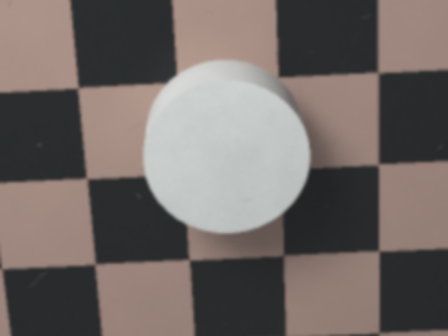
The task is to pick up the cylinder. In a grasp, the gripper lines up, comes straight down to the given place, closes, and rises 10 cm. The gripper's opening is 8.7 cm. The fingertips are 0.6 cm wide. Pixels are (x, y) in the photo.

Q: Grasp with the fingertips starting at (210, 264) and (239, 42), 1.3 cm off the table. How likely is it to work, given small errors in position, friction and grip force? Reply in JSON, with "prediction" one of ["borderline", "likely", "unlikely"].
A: {"prediction": "likely"}
